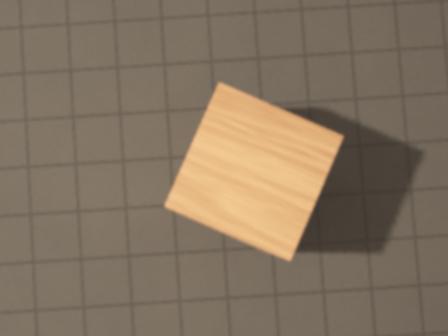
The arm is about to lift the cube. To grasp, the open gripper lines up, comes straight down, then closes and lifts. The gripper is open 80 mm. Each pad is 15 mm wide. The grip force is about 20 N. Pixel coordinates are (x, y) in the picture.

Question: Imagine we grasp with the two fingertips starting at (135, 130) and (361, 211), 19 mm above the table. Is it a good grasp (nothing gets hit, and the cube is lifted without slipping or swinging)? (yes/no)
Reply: yes
